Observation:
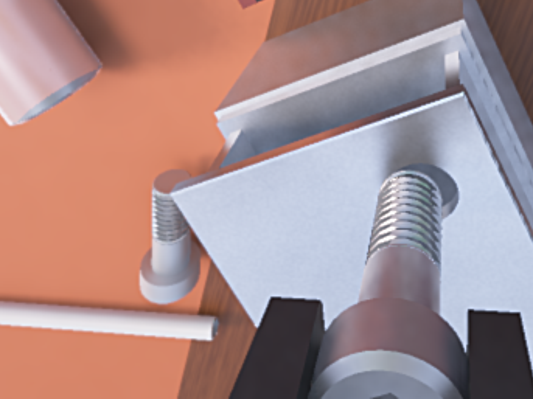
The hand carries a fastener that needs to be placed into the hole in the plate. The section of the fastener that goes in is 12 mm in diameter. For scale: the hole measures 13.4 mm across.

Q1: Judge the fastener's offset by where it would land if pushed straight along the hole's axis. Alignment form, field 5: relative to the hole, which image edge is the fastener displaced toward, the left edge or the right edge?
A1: Left edge
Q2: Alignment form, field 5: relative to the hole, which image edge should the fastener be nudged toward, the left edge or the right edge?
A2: Right edge
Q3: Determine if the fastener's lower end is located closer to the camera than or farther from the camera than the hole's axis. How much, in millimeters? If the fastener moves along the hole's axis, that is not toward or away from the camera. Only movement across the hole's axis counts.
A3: 0.5 mm farther
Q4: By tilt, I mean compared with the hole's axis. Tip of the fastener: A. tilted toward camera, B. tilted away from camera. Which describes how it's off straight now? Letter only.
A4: B
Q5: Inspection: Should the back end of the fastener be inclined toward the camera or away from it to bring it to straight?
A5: The back end should be inclined 7° away from the camera.
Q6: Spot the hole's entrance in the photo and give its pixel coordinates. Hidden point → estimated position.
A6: (422, 193)
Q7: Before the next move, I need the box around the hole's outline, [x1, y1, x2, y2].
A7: [386, 163, 459, 223]
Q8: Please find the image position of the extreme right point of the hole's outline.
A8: (459, 197)
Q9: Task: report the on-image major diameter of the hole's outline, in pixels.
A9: 73
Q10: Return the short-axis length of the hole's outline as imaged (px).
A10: 59
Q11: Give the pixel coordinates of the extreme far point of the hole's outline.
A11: (420, 223)
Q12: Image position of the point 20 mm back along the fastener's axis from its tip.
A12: (401, 284)
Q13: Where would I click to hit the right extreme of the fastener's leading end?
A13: (441, 201)
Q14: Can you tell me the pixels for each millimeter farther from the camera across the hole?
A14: 4.5
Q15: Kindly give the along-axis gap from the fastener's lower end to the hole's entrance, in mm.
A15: 0.8
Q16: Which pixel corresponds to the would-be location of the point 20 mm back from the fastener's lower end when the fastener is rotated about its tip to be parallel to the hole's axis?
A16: (401, 298)
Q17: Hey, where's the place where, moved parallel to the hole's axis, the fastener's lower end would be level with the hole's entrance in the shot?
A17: (410, 194)
